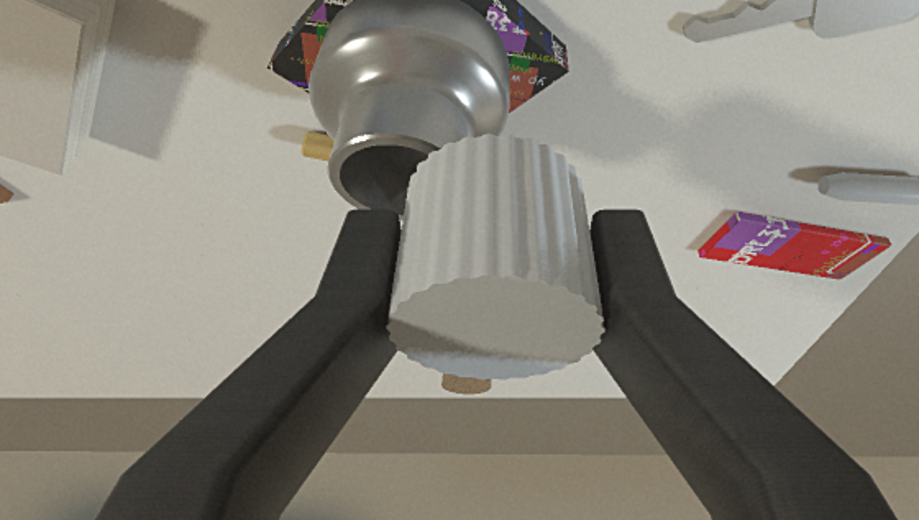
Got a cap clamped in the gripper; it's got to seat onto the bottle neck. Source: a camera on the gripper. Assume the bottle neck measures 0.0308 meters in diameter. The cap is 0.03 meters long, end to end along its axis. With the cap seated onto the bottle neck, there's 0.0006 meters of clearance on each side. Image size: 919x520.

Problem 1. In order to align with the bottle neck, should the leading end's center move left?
Yes
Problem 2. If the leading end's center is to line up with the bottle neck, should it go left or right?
Left
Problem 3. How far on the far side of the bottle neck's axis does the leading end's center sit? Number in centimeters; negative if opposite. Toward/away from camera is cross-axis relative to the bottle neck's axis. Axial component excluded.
-0.79
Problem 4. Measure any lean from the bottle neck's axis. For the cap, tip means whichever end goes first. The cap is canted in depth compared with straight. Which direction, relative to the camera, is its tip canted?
Away from the camera
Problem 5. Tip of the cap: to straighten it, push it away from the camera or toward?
Toward
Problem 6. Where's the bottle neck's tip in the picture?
(396, 182)
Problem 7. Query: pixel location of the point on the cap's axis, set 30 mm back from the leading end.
(495, 333)
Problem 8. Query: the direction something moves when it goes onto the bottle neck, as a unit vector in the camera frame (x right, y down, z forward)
[0.02, -0.75, 0.67]
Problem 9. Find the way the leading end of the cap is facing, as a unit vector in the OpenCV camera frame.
[0.00, -0.70, 0.71]
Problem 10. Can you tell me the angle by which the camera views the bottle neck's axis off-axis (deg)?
52.3°
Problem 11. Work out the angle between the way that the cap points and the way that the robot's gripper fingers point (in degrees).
0.0°
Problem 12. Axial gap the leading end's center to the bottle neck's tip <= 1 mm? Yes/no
No
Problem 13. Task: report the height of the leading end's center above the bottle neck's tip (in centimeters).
0.76 cm
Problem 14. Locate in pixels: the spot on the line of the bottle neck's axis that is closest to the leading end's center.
(391, 210)
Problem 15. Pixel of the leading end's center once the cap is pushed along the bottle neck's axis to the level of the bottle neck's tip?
(496, 170)
